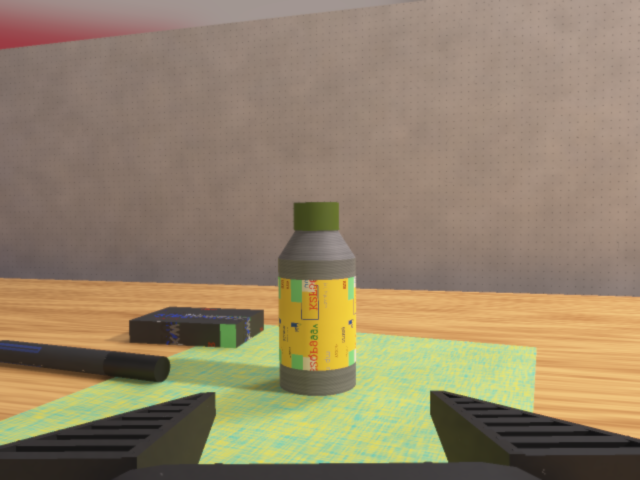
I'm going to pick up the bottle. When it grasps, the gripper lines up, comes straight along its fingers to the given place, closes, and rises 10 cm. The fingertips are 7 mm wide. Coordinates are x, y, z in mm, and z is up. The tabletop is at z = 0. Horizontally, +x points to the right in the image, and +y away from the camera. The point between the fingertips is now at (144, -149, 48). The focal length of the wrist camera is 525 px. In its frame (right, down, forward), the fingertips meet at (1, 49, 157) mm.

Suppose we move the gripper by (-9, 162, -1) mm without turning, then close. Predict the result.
It's held firmly, and lifts cleanly.
